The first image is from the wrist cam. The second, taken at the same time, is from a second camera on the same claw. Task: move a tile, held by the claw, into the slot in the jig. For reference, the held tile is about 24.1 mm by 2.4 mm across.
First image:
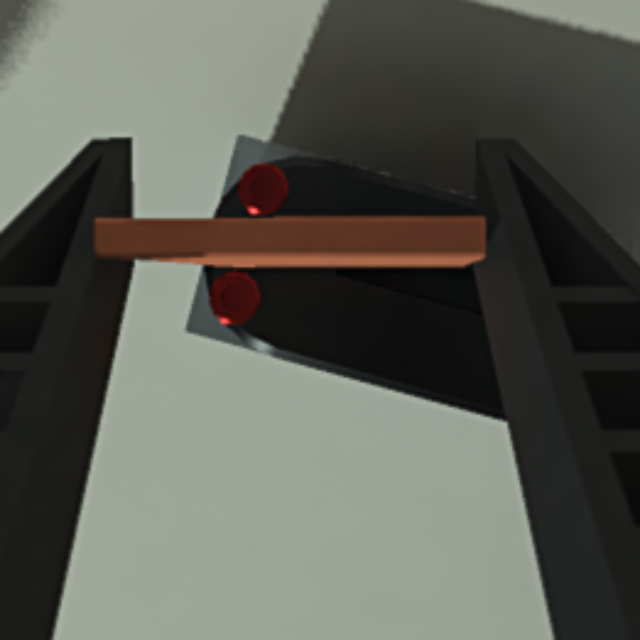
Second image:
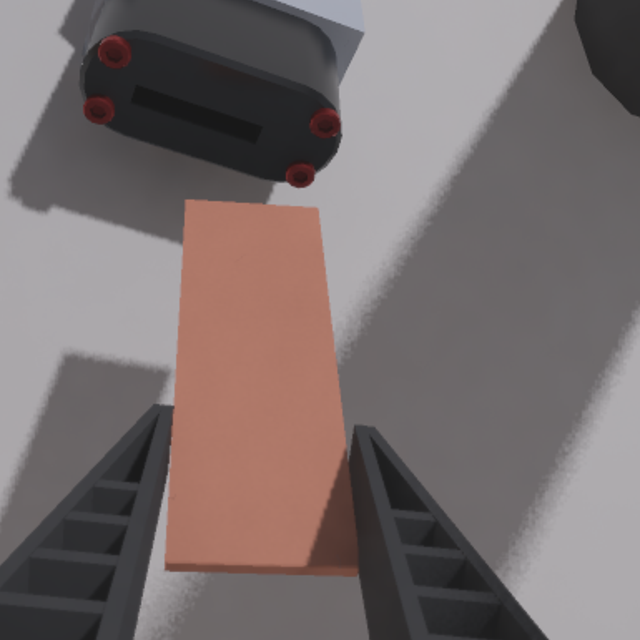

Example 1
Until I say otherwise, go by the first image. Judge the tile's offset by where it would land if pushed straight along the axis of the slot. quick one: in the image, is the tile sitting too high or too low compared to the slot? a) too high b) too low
a

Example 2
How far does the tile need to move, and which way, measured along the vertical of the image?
3 mm toward the bottom

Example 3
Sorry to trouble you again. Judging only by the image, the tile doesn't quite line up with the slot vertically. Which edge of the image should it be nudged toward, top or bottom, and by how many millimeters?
Bottom, 3 mm

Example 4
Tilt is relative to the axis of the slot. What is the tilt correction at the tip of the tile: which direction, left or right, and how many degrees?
Left, 3°

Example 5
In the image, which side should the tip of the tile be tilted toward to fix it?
Left

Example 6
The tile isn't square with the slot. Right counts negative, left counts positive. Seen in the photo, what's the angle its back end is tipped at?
3°

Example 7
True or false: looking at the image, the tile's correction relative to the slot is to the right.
True

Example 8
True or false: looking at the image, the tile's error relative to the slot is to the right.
False

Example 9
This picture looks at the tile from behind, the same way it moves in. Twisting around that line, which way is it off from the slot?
Counterclockwise.

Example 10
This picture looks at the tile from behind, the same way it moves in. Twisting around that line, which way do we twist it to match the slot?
Clockwise.
